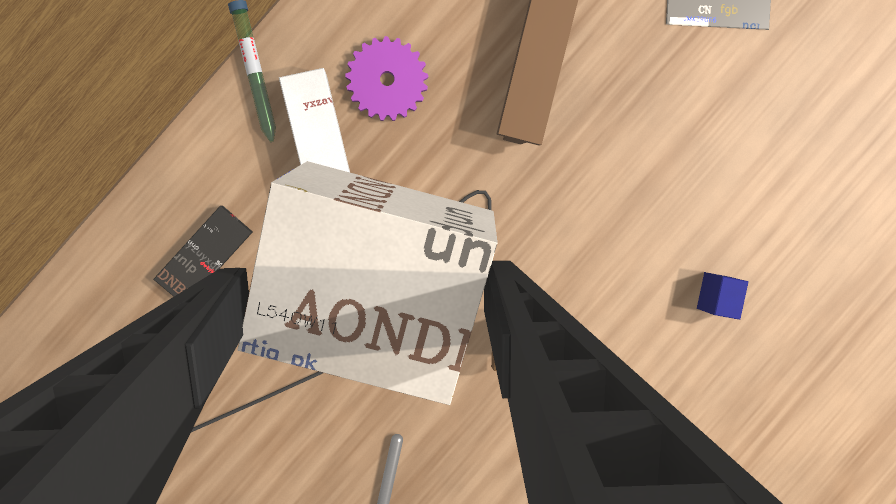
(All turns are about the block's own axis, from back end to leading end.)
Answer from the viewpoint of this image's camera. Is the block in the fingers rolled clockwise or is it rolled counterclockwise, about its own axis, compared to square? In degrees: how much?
16° clockwise

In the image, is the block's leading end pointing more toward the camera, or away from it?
Away

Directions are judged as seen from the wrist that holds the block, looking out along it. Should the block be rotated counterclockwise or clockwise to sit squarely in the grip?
Counterclockwise
